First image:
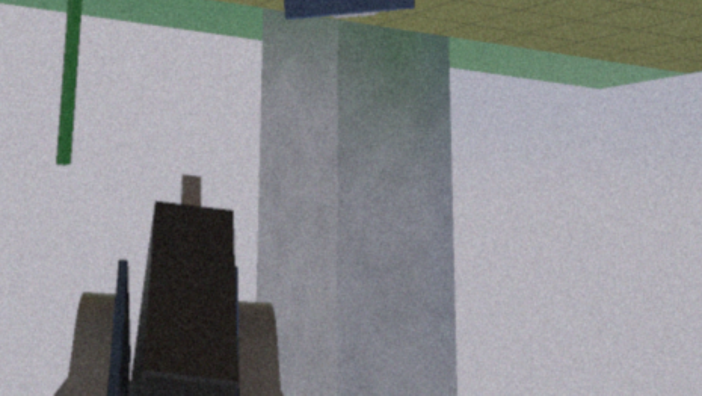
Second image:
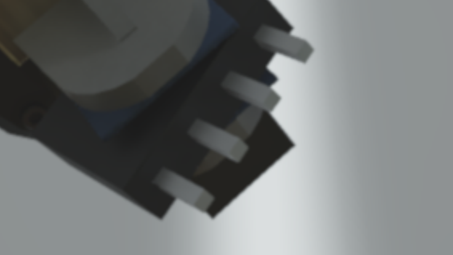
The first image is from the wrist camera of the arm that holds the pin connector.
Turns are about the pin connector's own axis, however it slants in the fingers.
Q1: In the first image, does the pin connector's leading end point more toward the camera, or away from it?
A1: away

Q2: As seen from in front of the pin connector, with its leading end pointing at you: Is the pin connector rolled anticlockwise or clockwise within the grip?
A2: anticlockwise
